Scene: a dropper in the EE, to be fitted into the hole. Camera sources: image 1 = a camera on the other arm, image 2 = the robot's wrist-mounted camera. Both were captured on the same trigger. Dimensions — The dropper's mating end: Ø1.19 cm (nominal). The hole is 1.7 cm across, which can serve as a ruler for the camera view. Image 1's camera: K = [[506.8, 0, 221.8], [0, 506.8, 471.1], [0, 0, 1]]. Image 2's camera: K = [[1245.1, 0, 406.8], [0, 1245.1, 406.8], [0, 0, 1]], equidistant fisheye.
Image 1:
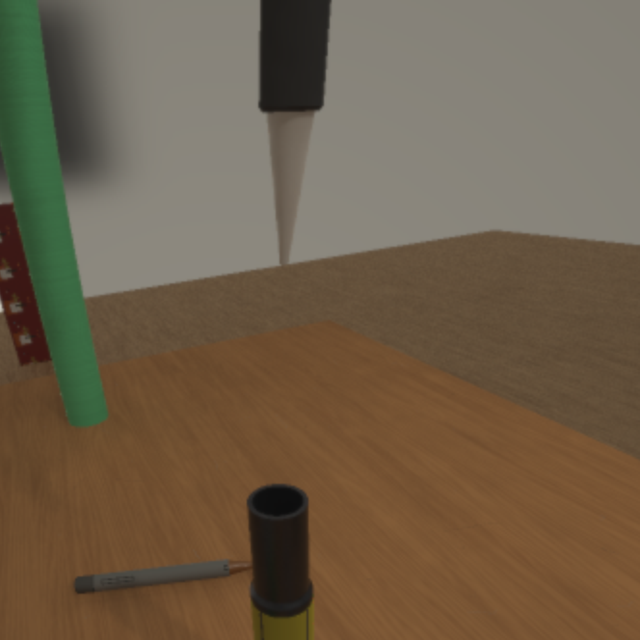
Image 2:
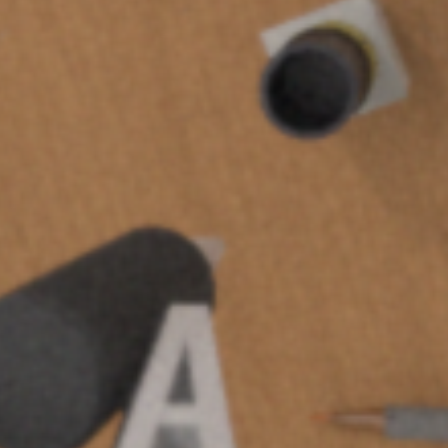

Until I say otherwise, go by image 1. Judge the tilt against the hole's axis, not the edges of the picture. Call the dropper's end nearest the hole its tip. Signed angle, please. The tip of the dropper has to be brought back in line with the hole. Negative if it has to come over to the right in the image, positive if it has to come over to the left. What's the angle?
-4°

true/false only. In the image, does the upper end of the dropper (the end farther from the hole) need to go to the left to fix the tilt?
true

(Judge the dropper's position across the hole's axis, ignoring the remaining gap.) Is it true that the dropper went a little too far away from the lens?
Yes

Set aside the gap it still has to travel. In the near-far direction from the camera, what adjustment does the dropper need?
Move it nearer the camera.

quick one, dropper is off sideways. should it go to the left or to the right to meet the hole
to the left

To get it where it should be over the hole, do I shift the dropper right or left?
left

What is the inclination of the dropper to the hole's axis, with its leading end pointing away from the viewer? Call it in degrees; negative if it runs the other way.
3

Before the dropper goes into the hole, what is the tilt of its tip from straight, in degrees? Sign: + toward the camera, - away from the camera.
-3°
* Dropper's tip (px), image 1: (284, 263)
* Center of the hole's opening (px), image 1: (277, 500)
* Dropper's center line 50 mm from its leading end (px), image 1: (294, 34)
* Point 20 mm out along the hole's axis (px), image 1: (275, 447)
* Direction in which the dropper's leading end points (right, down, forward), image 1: [0.02, 0.82, 0.57]
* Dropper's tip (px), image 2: (217, 245)
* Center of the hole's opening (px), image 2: (307, 91)
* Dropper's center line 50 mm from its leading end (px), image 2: (122, 312)
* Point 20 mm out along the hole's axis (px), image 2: (298, 100)
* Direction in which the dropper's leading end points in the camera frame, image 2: [0.07, -0.28, 0.96]
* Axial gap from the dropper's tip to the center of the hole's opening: 70.1 mm
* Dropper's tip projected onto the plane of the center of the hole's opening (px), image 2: (269, 172)
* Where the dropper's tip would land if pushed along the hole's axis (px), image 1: (289, 471)
